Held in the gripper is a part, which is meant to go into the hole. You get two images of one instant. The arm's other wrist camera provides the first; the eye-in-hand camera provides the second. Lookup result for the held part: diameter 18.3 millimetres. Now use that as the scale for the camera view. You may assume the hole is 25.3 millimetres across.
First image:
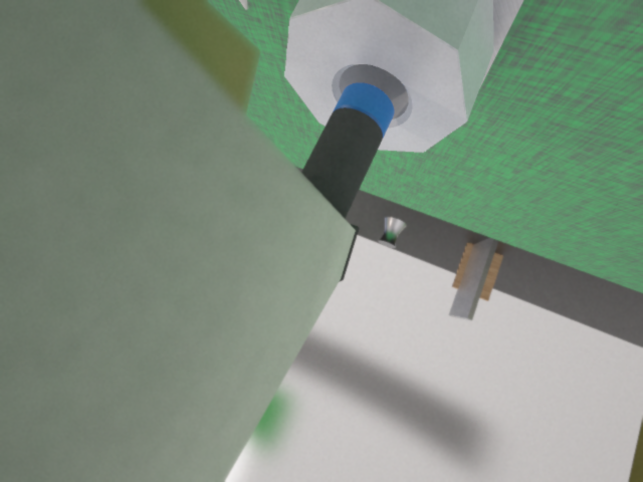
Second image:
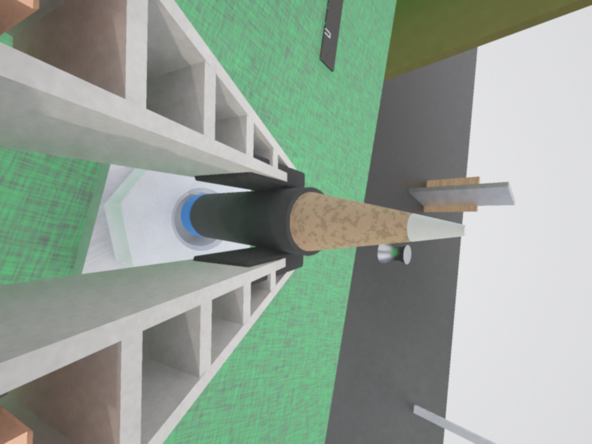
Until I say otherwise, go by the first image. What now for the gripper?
Swing the part's tail end 2.0 degrees right, pivoting on its leading end. Move the part 4.1 mm away from the camera. Then push it straight in.
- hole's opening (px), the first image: (370, 100)
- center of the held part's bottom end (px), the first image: (368, 103)
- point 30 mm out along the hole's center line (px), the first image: (336, 175)
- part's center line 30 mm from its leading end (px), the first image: (330, 181)
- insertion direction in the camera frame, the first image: [0.40, -0.91, 0.15]
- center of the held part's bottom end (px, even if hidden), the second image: (200, 215)
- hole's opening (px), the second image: (203, 219)
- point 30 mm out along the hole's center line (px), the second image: (240, 220)
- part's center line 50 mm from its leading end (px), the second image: (272, 219)
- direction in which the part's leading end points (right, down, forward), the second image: [-0.70, -0.04, 0.72]
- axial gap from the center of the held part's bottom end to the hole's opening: 4.4 mm
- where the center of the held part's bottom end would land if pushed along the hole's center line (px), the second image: (196, 215)
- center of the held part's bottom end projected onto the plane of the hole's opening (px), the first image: (373, 92)
